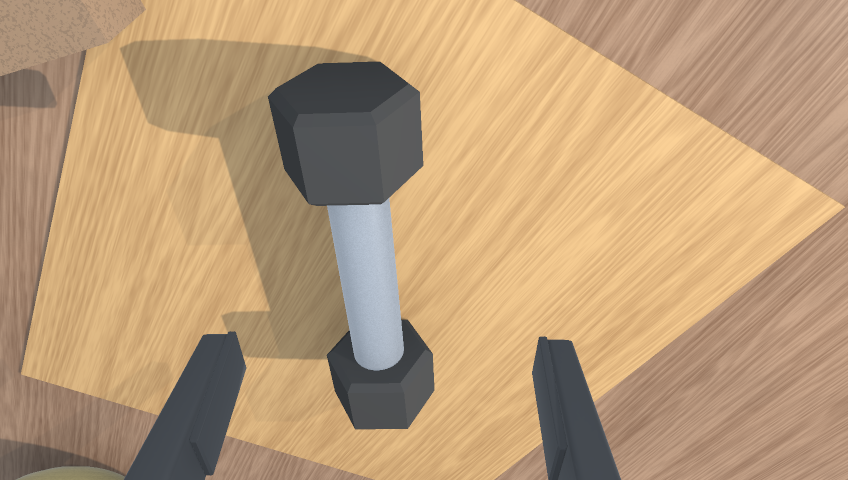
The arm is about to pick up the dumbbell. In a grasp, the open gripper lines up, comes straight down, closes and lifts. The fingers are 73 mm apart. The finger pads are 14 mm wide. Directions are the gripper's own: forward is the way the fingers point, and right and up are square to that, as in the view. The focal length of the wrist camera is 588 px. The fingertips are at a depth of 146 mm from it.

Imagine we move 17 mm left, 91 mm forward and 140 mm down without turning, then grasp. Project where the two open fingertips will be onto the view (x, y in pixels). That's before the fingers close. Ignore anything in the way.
[305, 386] and [445, 389]

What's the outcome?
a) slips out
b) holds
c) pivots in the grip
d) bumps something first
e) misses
c

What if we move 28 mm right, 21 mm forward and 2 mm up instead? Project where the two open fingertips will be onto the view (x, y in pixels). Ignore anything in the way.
[360, 287] and [627, 291]

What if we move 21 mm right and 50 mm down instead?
[341, 457] and [582, 462]

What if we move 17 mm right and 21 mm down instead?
[317, 400] and [586, 404]

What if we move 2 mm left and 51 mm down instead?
[267, 457] and [507, 461]

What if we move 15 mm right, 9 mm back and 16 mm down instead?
[304, 418] and [592, 423]

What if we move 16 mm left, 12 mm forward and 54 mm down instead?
[234, 427] and [459, 432]

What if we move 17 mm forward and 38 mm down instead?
[279, 385] and [512, 390]

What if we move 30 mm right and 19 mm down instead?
[364, 396] and [636, 401]
